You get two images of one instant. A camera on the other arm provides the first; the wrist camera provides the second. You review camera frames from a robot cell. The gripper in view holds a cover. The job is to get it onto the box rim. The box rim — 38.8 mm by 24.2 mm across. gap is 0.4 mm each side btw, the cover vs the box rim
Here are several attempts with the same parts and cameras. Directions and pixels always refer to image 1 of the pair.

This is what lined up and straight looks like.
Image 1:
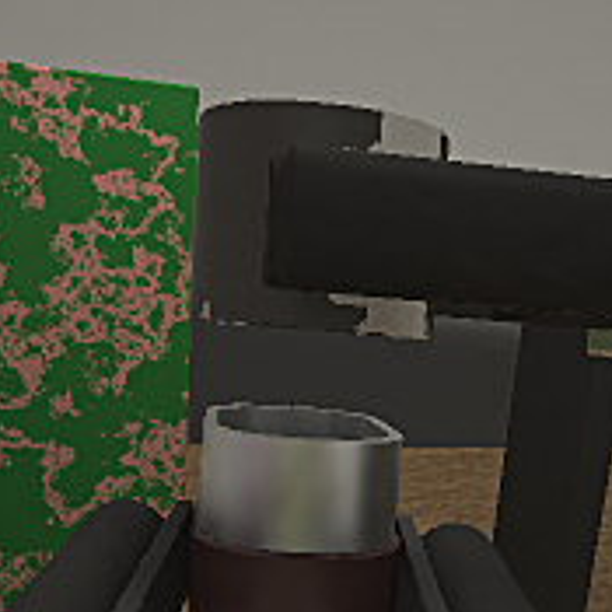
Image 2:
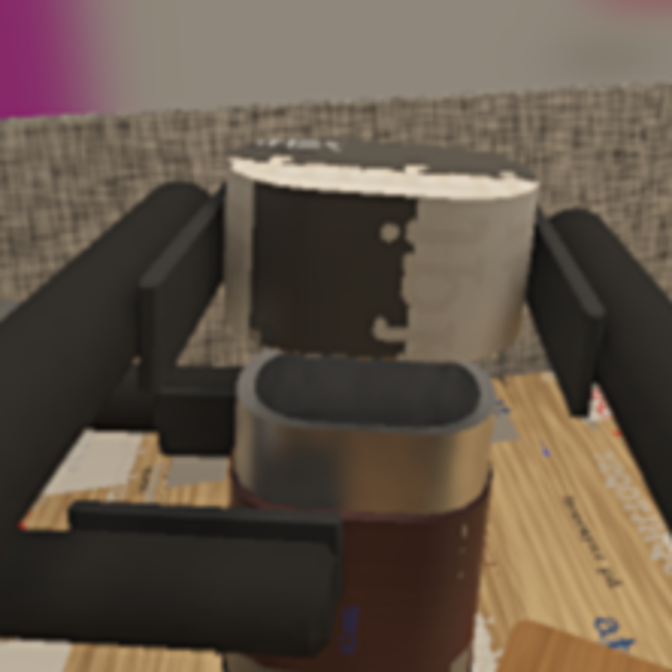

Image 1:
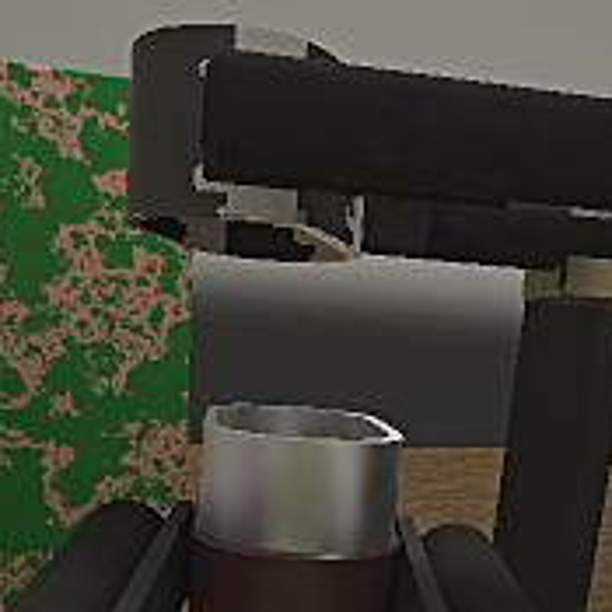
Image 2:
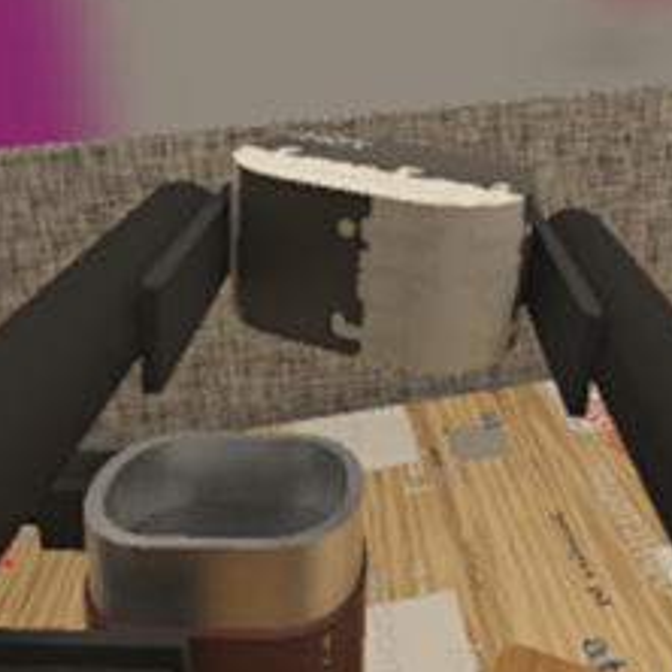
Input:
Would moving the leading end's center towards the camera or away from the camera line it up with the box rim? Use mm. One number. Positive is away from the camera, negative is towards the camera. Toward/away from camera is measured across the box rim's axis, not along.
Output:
-19.5
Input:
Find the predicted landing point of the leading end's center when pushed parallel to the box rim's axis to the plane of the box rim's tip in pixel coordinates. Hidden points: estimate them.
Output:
[241, 403]

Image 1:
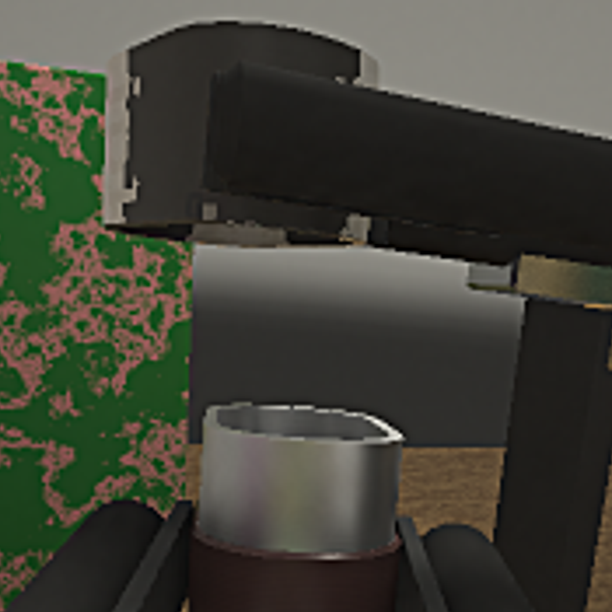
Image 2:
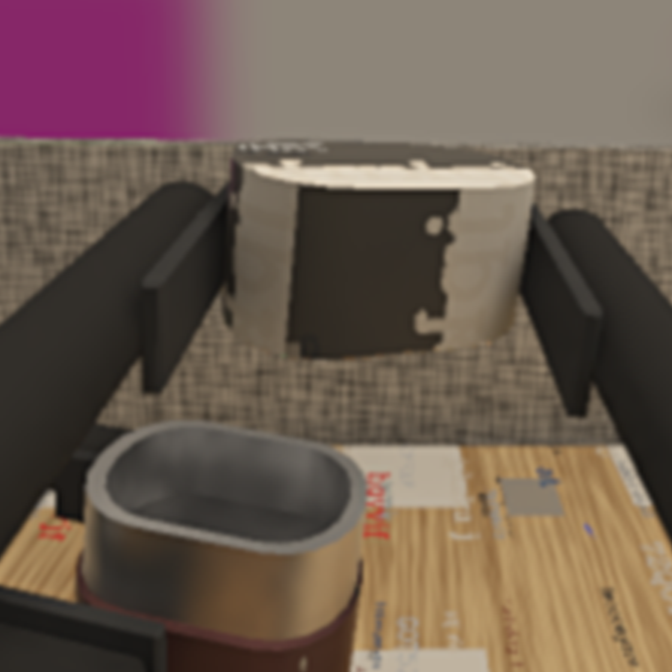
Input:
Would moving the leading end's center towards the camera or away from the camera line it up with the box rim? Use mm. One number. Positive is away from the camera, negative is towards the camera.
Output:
-15.2
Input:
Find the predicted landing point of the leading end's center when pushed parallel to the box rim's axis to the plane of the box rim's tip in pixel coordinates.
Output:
[221, 404]

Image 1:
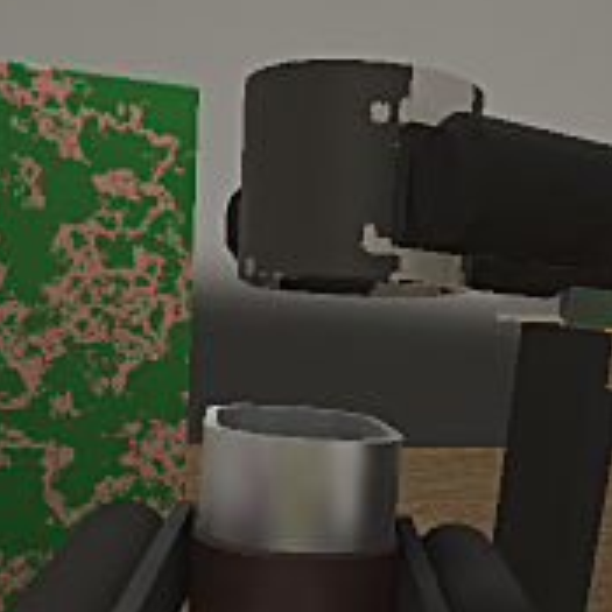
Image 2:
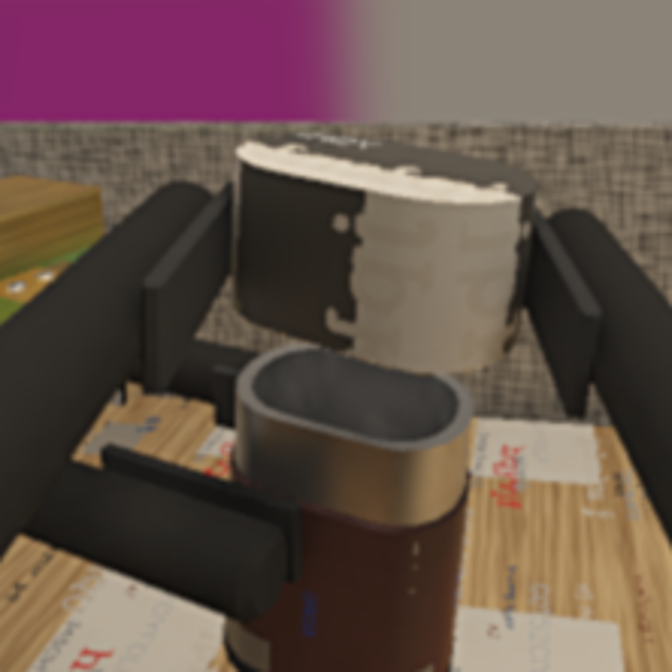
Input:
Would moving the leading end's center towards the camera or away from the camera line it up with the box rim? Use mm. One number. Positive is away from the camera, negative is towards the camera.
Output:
-4.9
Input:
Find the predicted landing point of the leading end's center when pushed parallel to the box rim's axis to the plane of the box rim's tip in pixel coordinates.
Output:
[341, 420]

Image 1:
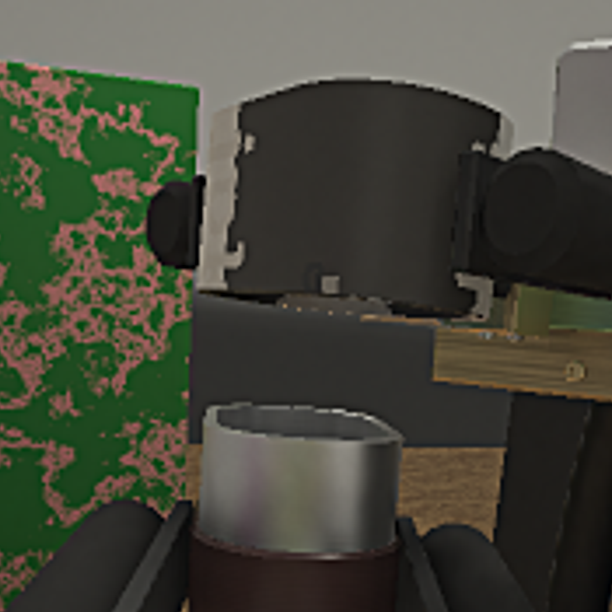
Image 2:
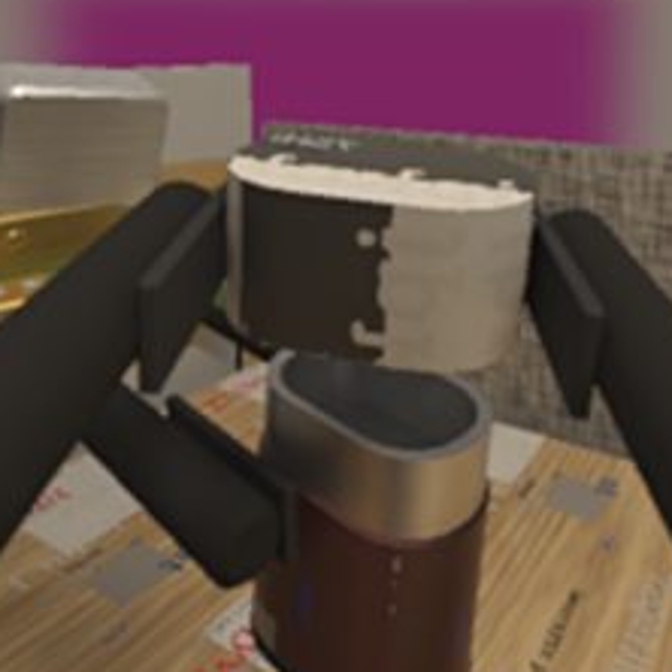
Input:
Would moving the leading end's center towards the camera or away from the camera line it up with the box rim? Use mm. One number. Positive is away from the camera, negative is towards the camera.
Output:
-2.2
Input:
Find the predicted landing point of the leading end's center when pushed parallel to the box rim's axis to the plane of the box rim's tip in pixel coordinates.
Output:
[326, 421]

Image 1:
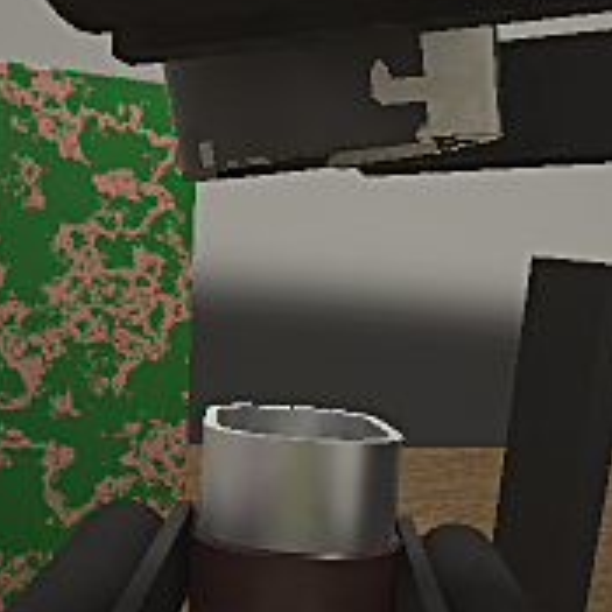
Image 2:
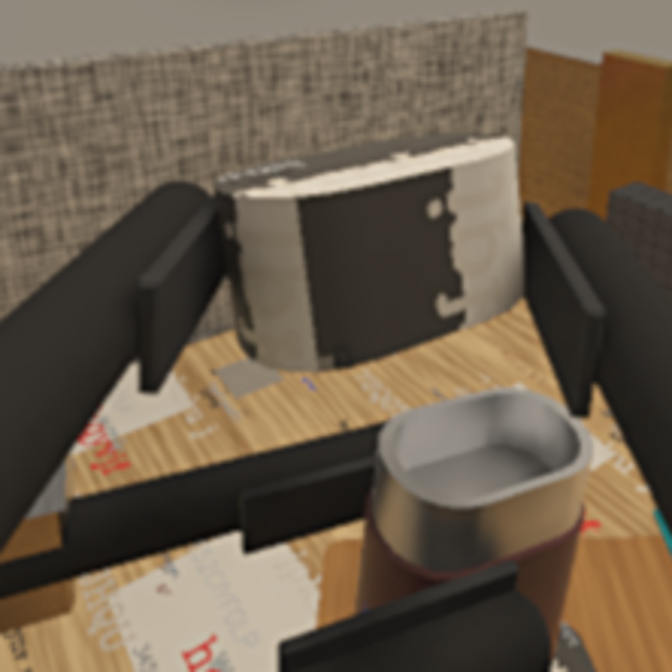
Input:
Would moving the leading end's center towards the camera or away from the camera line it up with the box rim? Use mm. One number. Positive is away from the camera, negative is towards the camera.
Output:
22.6
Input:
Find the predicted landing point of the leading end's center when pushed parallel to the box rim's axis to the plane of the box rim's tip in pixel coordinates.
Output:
[307, 445]
